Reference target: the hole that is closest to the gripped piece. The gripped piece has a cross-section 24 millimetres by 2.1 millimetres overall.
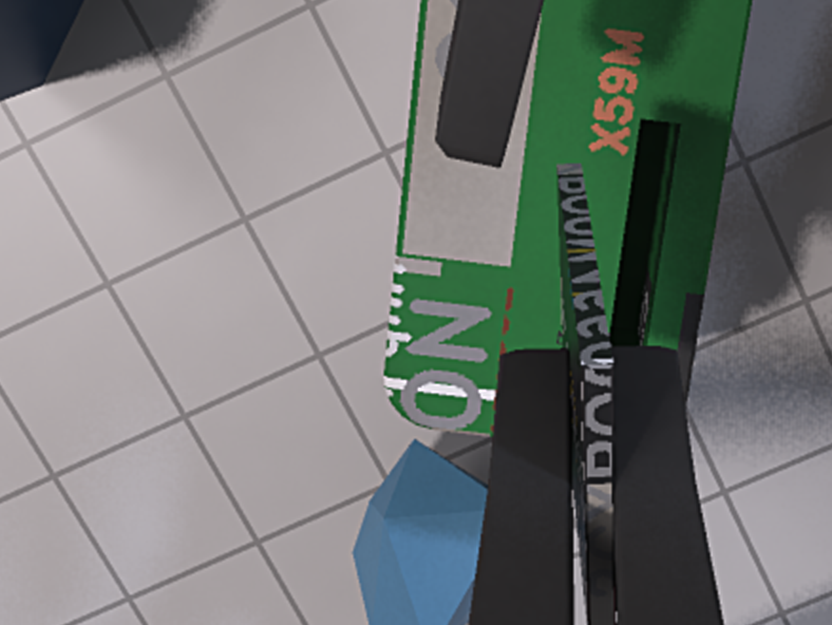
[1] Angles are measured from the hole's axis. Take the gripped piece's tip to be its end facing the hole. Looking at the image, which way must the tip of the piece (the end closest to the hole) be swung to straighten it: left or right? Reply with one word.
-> right
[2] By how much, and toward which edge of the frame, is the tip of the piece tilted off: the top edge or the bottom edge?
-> 14° toward the top edge
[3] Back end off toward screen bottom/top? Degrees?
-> Toward screen bottom, 14°
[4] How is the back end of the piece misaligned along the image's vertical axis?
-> Tilted down
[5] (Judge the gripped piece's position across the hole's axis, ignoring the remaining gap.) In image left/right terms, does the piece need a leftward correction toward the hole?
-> No
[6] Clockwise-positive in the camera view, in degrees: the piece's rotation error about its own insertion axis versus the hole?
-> -9°
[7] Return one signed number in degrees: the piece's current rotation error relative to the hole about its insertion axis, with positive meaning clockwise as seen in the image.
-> -9
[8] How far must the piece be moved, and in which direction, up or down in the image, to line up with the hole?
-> 1 mm down
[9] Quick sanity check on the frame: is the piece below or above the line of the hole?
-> Above
